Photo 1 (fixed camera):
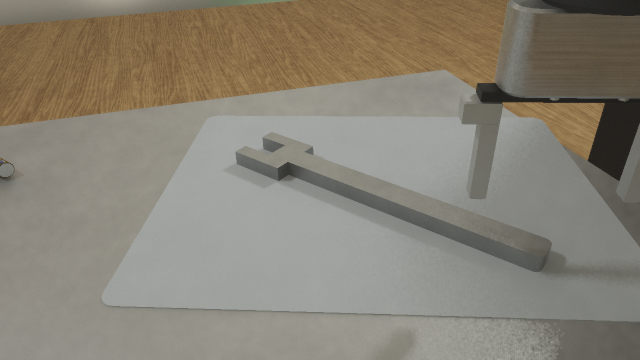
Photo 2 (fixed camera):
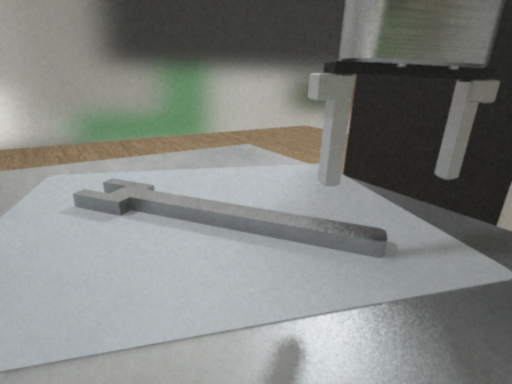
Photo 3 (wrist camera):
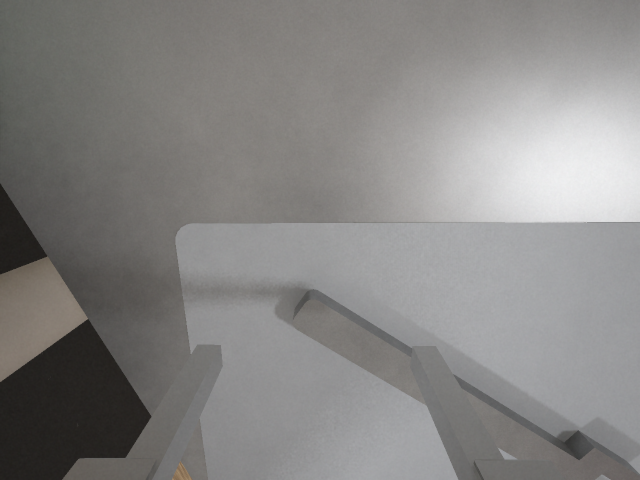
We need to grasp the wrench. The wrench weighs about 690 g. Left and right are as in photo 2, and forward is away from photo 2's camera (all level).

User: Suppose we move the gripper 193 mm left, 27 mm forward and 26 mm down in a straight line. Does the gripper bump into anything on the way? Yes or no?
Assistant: No
